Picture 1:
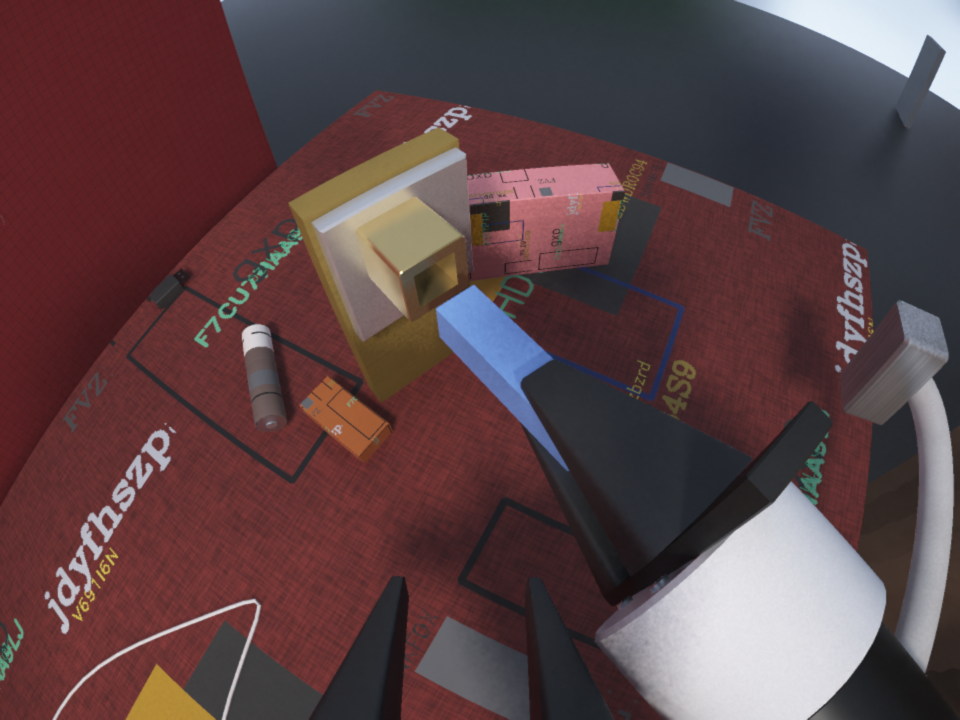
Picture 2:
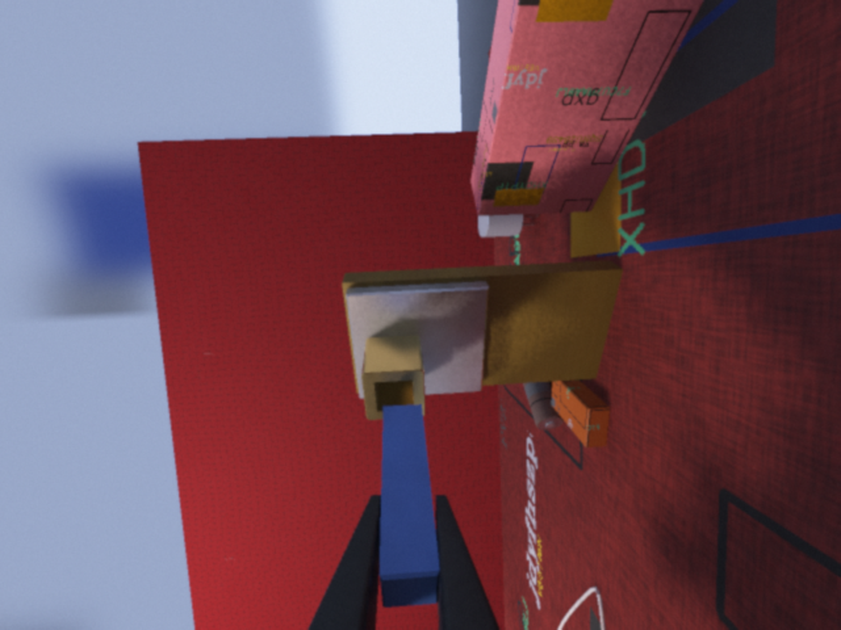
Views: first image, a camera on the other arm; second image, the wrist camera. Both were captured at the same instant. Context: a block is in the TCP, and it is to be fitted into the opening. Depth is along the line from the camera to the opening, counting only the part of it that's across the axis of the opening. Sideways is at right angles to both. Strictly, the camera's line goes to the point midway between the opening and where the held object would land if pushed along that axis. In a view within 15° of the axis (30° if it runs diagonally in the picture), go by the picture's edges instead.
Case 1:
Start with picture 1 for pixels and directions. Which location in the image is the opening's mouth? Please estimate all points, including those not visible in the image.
[436, 280]
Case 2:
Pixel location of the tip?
[454, 310]
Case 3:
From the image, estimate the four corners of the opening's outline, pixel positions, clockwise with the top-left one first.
[413, 276], [454, 251], [457, 284], [420, 308]
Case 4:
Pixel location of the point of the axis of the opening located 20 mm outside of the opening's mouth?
[474, 317]
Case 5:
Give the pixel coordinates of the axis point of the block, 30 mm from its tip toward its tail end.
[516, 371]
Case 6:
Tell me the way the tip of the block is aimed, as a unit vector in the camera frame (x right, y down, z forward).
[-0.63, -0.65, 0.42]
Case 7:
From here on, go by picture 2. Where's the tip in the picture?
[402, 418]
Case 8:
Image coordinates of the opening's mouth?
[394, 396]
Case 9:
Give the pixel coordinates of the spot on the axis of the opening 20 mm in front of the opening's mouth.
[394, 431]
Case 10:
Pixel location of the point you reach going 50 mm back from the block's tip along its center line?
[408, 544]
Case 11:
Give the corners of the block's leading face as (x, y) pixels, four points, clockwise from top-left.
[385, 406], [419, 404], [419, 429], [386, 431]
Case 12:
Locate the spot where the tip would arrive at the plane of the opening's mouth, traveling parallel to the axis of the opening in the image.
[402, 398]
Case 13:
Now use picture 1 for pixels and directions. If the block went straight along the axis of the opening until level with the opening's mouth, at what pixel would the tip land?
[433, 289]
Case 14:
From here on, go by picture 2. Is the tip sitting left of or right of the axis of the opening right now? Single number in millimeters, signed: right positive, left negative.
3
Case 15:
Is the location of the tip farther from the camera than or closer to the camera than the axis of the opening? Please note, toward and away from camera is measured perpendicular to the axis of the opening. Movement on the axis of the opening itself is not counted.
farther
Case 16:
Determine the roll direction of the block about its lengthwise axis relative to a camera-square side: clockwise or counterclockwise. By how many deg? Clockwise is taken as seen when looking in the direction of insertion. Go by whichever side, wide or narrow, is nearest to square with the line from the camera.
0°
